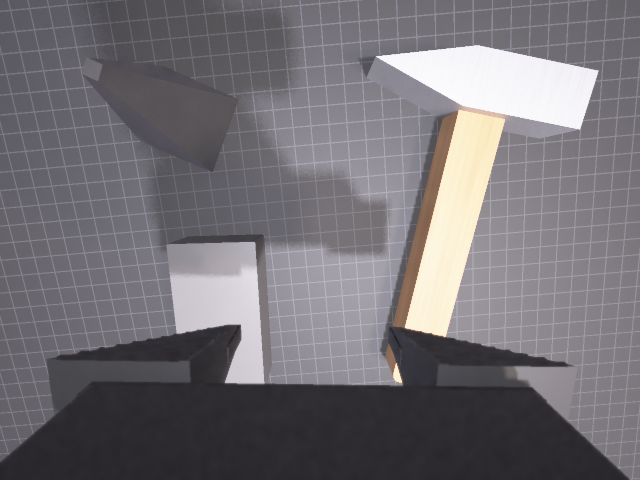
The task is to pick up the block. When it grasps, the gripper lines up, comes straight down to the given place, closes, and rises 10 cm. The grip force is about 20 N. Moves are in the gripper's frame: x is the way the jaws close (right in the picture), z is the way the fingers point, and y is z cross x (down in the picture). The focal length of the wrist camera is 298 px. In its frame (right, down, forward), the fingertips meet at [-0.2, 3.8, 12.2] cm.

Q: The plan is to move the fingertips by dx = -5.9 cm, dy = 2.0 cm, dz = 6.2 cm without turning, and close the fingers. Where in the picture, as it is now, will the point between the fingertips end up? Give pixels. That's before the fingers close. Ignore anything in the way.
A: [221, 314]

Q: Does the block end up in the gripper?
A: Yes.
